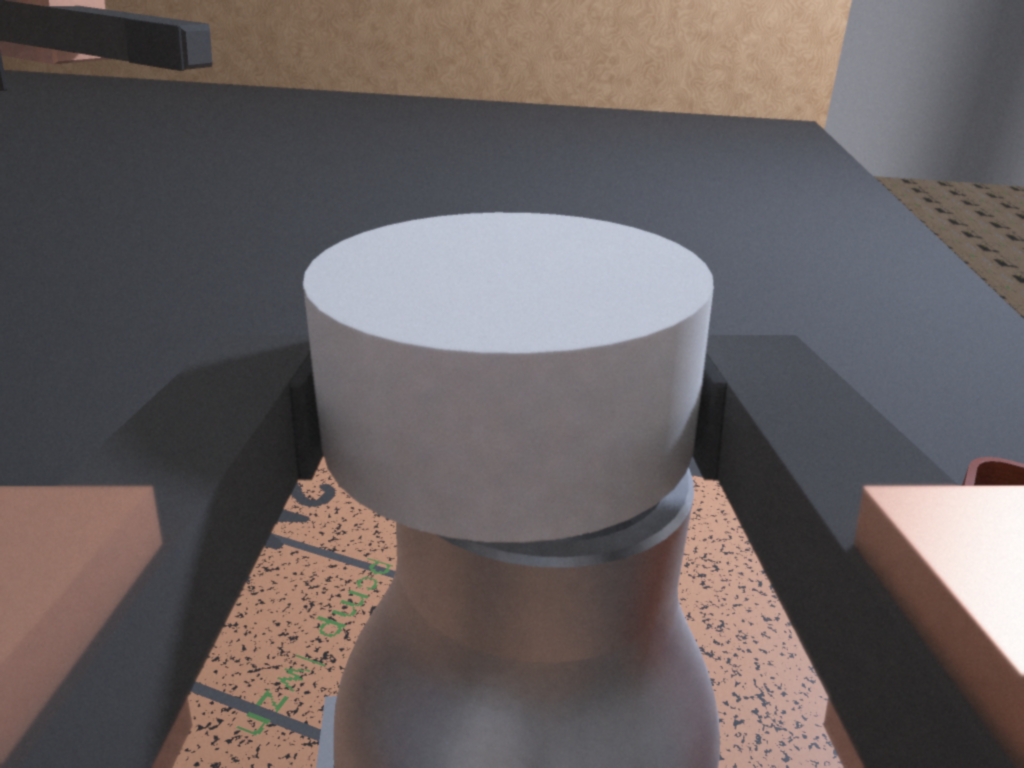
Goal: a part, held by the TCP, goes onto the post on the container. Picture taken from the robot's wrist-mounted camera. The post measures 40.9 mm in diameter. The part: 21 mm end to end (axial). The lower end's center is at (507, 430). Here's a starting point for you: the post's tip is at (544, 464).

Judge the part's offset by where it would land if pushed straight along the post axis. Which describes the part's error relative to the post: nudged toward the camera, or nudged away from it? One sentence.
It's nudged toward the camera.
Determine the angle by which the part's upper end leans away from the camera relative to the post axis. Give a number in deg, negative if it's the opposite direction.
1
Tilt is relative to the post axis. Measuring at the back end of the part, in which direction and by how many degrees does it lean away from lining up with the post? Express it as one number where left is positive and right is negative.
+2°
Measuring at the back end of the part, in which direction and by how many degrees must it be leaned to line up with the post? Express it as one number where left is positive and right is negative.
-2°
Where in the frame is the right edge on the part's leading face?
(690, 435)
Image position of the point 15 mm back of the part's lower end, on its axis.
(508, 319)
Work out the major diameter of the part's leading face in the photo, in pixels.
368
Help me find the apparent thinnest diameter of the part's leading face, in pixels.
190
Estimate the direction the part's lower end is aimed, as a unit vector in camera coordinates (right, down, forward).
[0.00, 0.89, 0.46]
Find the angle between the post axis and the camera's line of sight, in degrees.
57
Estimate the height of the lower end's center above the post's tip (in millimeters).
9.2
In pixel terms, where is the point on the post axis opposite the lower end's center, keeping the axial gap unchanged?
(548, 405)
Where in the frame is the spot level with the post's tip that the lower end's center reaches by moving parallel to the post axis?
(505, 490)
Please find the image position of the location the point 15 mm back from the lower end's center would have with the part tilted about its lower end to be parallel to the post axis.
(512, 320)
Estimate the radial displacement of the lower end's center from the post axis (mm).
8.5
